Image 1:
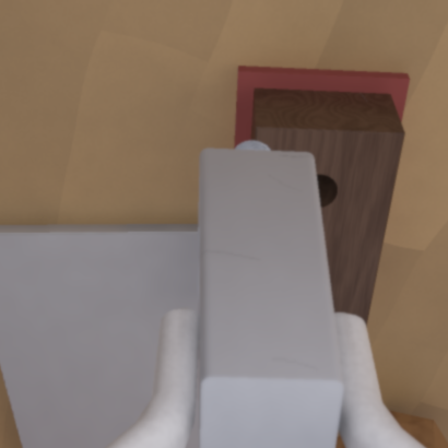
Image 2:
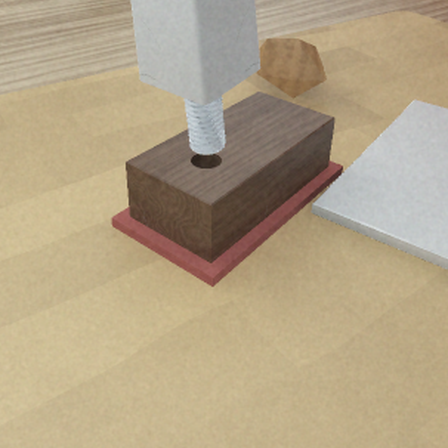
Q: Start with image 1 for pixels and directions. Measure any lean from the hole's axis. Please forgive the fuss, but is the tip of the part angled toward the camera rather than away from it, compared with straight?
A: No

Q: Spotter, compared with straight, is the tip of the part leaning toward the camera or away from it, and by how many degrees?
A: Away from the camera, 8°

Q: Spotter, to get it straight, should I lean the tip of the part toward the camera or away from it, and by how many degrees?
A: Toward the camera, 8°

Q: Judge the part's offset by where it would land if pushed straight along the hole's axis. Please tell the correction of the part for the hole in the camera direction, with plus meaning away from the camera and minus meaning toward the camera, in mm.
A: +25.2 mm

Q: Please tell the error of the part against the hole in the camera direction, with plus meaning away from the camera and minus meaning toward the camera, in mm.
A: -25.2 mm

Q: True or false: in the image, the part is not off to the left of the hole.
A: False
